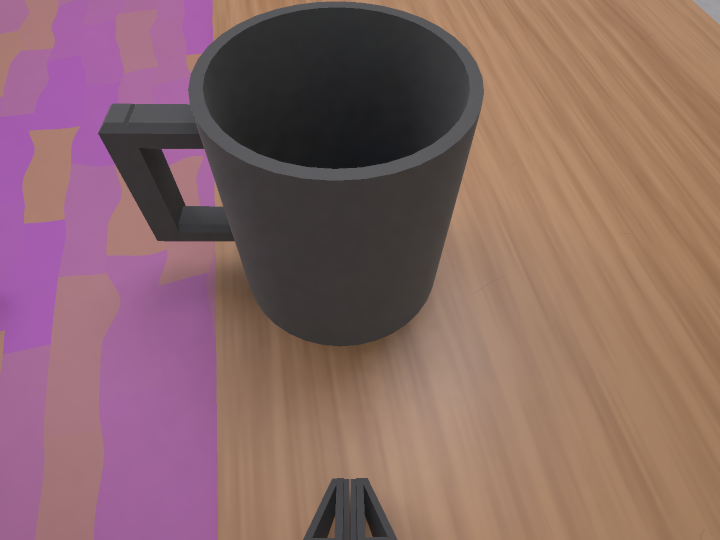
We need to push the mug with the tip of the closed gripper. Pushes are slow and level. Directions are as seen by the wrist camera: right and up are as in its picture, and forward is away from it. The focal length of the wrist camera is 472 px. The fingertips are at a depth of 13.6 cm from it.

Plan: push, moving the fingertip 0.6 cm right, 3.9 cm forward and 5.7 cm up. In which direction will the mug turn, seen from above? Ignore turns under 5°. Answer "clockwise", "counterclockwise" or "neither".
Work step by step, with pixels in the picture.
The push goes from (349, 491) to (367, 286).
In the picture, it goes mostly up.
The center of mass is at (322, 200). Projected to the push's height, it's at (325, 252).
The push's line passes right of the center of mass.
Pushing up, right of the center of mass, turns it counterclockwise.
Answer: counterclockwise

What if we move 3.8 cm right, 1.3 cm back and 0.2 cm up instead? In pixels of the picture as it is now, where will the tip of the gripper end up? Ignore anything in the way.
(496, 506)

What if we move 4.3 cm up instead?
(349, 340)
